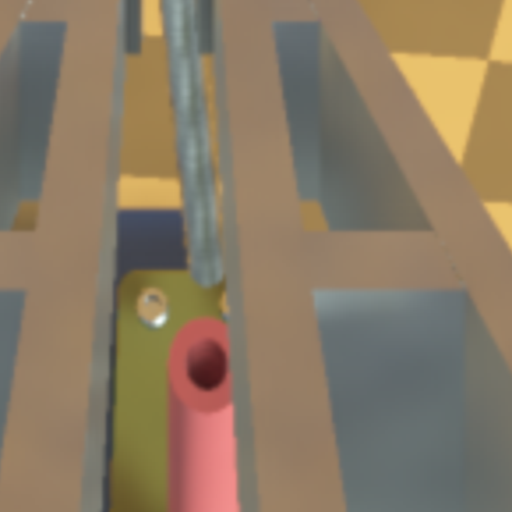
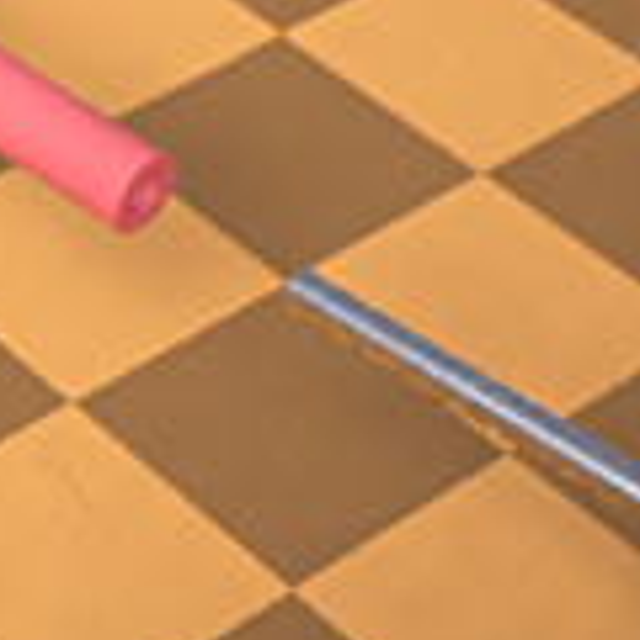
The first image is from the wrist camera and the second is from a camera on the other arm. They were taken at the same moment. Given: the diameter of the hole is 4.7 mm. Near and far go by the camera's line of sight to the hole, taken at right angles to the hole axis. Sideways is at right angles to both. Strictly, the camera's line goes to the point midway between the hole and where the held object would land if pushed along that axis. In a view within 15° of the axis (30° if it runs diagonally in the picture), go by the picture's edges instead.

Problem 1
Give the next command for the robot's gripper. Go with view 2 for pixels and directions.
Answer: Tilt the held dowel's rear end 2 degrees toward the bottom of the picture and 5 degrees to the near side, pivoting on its tip. Then push it straight in.
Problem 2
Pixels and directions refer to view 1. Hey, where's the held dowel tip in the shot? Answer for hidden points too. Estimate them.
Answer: [207, 263]
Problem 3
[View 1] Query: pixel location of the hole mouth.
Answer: [206, 363]
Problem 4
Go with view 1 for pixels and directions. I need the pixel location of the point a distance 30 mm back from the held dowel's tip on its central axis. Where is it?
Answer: [184, 44]
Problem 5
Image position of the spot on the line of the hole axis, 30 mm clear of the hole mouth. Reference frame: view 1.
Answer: [210, 175]
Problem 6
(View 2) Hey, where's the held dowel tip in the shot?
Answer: [295, 286]
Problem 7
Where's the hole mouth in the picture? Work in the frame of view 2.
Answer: [145, 195]
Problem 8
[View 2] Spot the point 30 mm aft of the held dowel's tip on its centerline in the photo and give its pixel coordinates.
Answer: [589, 463]
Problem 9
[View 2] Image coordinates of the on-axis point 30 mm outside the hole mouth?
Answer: [407, 365]
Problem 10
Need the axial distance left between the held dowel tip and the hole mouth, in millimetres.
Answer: 17 mm
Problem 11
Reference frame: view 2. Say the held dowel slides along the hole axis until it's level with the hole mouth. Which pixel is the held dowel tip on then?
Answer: [147, 190]
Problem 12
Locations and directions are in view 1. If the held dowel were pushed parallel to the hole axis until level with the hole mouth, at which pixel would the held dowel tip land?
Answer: [205, 369]
